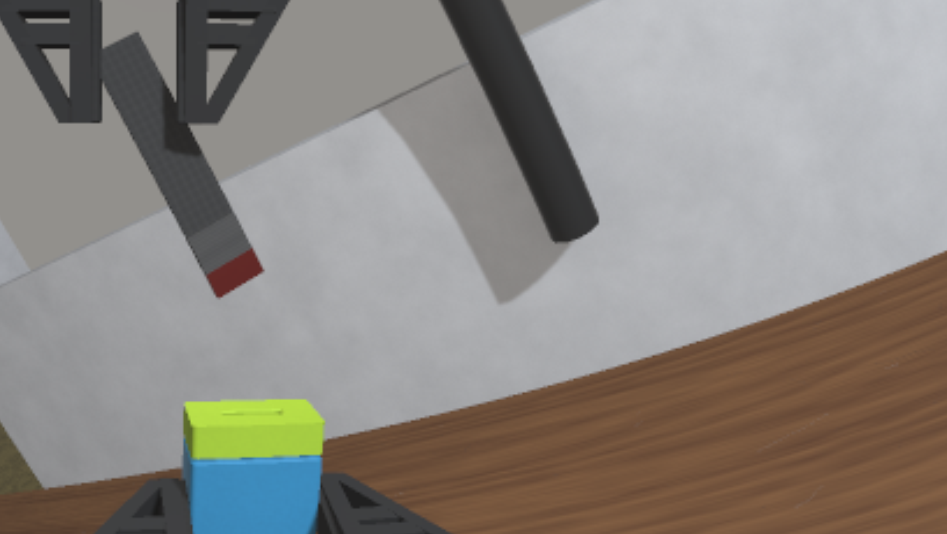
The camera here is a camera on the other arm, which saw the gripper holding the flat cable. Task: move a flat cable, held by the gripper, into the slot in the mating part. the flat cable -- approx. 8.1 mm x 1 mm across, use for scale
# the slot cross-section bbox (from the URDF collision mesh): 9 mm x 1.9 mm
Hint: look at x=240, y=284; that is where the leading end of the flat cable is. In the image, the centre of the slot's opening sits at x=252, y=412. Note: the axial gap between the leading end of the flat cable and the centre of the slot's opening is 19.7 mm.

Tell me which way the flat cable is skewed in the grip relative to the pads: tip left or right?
Right
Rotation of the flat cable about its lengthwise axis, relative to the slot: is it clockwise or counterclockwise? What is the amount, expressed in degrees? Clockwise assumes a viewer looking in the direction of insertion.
Counterclockwise, 10.4°
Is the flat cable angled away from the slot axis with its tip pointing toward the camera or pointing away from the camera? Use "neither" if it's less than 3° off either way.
Away
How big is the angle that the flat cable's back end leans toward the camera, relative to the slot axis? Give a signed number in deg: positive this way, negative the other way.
+7.1
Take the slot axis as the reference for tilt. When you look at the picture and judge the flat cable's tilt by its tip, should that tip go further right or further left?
The tip should go further left.
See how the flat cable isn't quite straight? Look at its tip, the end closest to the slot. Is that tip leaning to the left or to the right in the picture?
Right
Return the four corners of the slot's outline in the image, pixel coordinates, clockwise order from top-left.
x=222, y=411, x=279, y=409, x=282, y=413, x=224, y=414
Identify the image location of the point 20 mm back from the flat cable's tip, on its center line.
x=177, y=164
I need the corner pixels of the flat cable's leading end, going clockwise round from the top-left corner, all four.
x=216, y=298, x=262, y=270, x=264, y=271, x=218, y=298
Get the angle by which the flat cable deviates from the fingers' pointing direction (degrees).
28.5°
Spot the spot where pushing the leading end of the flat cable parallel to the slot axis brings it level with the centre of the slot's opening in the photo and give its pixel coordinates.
x=236, y=412
